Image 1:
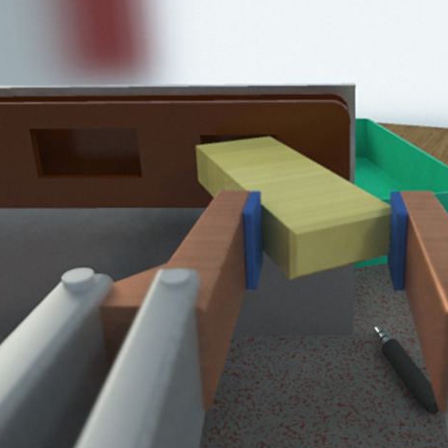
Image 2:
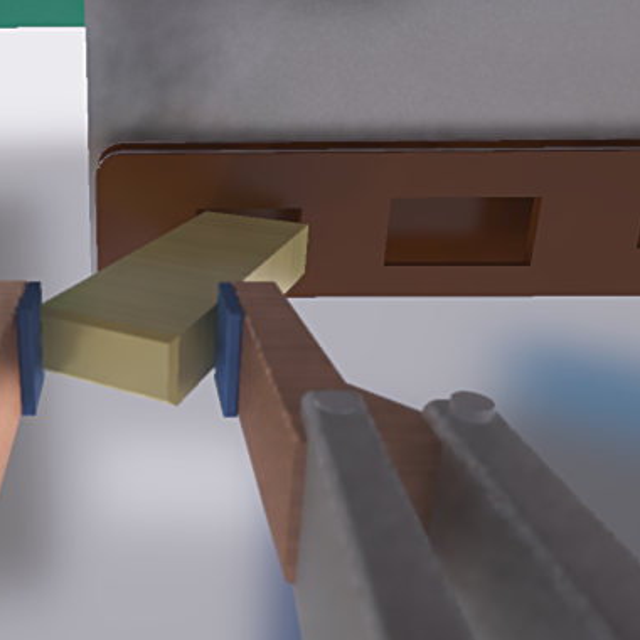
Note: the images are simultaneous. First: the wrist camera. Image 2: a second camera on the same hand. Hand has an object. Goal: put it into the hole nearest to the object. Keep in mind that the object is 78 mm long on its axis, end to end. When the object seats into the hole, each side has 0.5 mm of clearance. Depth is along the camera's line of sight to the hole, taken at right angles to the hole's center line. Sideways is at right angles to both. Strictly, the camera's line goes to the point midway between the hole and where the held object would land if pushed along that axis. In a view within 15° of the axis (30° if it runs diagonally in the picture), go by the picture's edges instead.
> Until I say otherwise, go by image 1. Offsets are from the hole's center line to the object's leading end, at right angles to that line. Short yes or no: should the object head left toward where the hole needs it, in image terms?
No
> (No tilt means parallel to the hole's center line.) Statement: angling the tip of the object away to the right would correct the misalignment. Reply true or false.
true
